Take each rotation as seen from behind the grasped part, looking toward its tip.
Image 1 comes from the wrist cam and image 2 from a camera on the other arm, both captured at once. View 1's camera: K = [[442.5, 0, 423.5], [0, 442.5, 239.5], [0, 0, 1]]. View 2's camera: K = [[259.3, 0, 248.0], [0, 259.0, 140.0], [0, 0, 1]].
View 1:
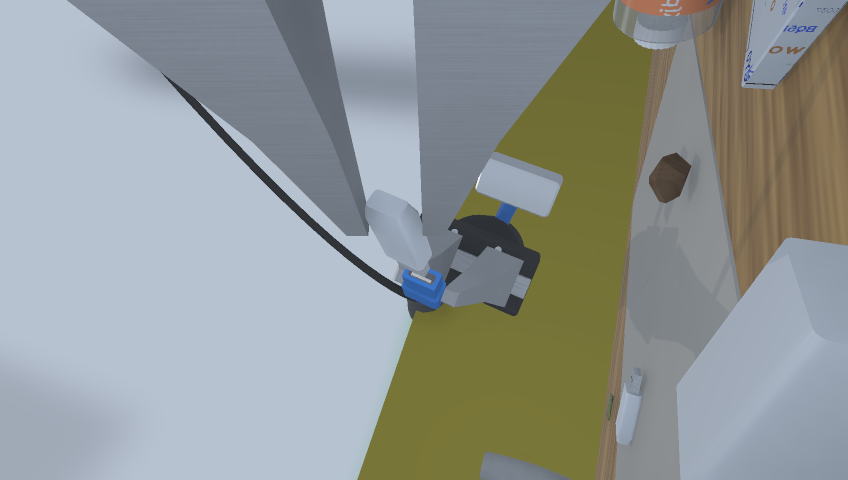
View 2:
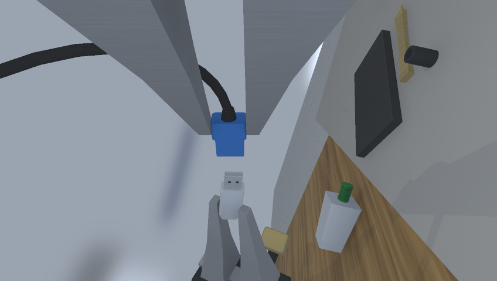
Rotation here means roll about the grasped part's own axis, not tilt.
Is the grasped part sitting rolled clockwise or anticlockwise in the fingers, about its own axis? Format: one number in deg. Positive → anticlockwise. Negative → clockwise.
-30

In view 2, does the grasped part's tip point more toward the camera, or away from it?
toward
